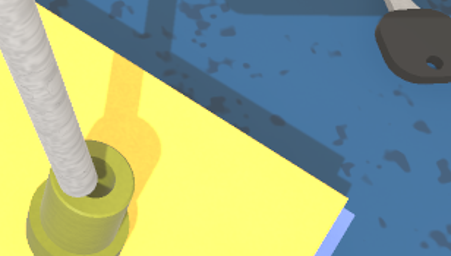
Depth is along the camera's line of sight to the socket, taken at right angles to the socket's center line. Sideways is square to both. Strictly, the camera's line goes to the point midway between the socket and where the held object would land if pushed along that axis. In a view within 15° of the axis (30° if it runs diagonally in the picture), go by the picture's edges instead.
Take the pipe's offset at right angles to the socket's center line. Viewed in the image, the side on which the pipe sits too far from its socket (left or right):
Left

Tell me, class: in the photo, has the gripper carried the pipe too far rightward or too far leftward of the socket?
It has carried it too far leftward.

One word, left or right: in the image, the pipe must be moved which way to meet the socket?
right

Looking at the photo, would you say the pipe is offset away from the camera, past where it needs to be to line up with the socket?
No

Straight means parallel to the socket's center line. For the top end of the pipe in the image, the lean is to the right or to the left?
left

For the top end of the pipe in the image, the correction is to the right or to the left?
right
